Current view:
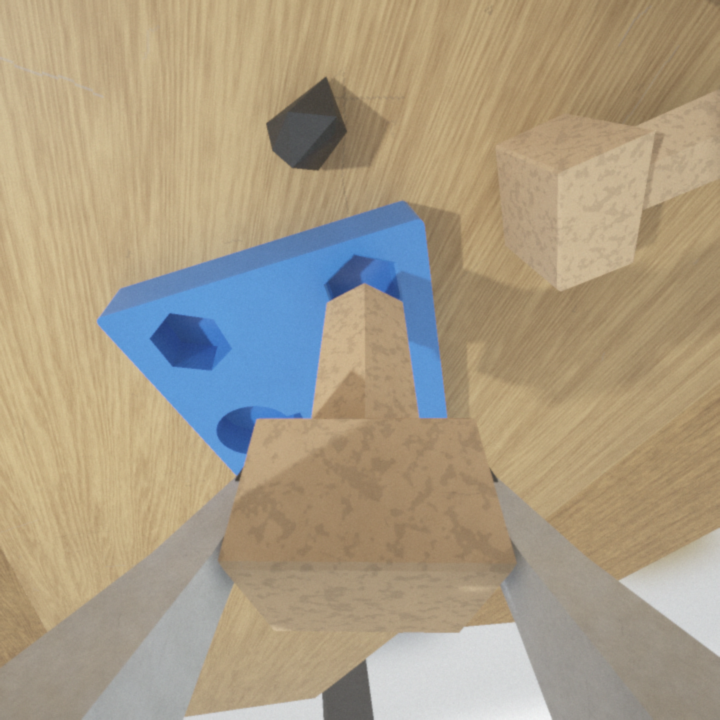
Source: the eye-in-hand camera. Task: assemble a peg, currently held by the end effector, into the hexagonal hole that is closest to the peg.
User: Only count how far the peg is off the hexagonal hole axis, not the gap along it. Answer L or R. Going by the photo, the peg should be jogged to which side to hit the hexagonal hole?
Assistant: R
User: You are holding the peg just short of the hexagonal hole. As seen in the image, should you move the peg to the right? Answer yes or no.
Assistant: Yes
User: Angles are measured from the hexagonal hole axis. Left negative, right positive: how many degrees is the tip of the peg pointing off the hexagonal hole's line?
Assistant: 10°
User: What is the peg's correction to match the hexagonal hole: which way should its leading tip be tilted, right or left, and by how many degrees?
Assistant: Left, 10 degrees
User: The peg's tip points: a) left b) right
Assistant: b
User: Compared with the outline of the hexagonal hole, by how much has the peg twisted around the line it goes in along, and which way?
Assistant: Clockwise, 13°.
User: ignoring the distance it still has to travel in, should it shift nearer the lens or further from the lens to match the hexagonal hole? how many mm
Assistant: nearer the lens, 1.4 mm
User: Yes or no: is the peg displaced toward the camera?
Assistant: No
